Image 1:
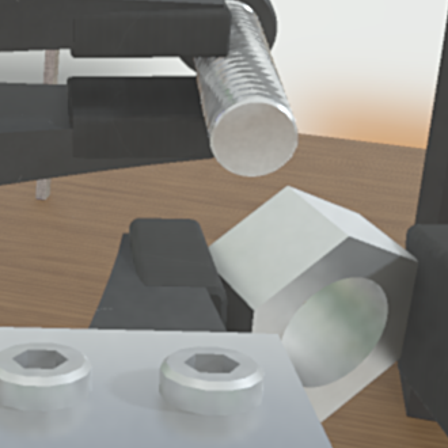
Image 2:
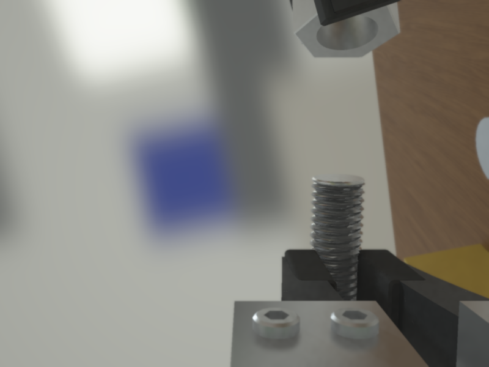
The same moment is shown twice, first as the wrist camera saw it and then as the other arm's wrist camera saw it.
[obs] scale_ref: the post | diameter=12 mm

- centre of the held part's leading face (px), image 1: (275, 276)
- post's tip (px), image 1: (254, 139)
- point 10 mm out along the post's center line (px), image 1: (264, 176)
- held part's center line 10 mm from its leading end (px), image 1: (333, 332)
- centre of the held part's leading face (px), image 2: (346, 33)
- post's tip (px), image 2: (338, 177)
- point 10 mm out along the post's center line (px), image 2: (339, 132)
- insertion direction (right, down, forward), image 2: [0.00, 0.98, 0.18]
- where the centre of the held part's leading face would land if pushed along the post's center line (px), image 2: (341, 178)
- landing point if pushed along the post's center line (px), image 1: (241, 141)
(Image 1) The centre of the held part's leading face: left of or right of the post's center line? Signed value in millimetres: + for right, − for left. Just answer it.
-1.7
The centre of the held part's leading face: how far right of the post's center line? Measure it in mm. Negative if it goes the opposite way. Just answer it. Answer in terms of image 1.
-1.7
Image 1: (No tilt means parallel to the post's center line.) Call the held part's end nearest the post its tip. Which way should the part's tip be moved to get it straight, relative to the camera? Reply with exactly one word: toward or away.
away
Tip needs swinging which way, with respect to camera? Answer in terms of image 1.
Away from the camera.
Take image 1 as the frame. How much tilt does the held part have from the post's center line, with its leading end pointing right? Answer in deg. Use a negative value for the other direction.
-23.9
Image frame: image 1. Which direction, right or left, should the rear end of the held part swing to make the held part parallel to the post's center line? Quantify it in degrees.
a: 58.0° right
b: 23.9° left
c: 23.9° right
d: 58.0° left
b
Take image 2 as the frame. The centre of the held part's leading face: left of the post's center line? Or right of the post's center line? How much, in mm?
right, 0.7 mm
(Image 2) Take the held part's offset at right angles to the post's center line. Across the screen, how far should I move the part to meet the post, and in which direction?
0.7 mm to the left
